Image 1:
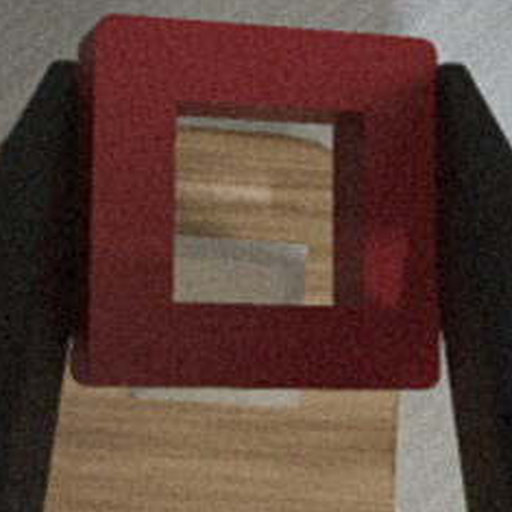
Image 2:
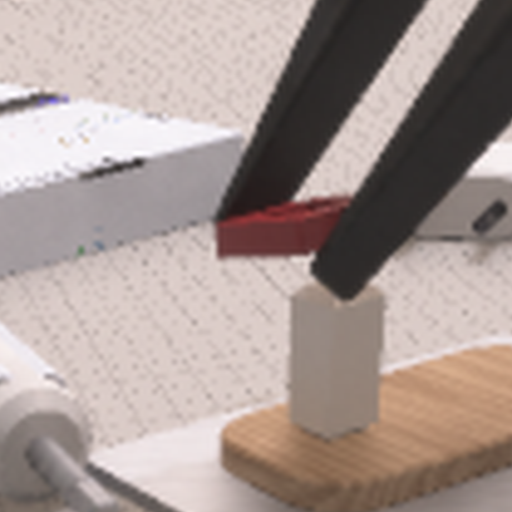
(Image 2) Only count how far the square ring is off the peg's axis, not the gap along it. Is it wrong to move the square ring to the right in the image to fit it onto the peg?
No
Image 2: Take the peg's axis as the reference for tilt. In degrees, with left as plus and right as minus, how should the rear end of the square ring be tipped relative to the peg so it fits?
-8°
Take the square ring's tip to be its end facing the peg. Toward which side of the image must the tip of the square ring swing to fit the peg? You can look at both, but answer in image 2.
Left
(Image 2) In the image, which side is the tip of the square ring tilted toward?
Right
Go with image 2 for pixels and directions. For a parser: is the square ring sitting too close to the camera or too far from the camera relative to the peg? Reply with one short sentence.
It is too close to the camera.
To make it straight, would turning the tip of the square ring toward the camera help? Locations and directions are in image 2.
No
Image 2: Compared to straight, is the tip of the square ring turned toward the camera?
Yes
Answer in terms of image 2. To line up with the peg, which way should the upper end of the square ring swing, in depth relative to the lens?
Toward the lens
